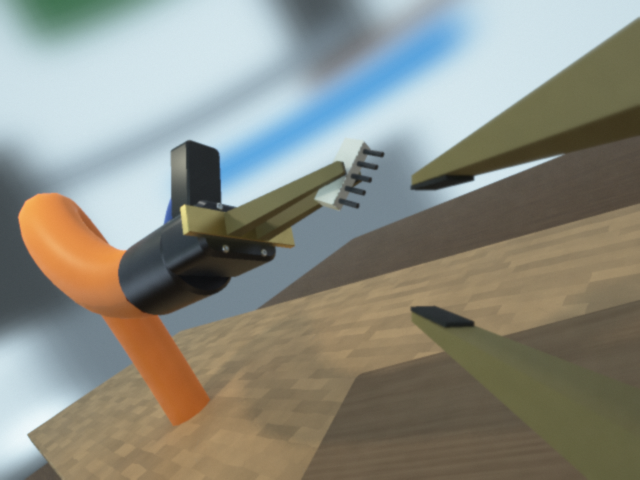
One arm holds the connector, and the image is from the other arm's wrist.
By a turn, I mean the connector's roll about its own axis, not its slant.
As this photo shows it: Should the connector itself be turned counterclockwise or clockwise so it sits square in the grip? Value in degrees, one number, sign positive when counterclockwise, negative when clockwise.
+16

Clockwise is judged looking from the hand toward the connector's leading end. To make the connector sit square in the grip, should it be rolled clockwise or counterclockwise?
Clockwise

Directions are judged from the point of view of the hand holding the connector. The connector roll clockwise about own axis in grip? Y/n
No

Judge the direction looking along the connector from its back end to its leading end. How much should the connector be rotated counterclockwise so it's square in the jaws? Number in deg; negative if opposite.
-16
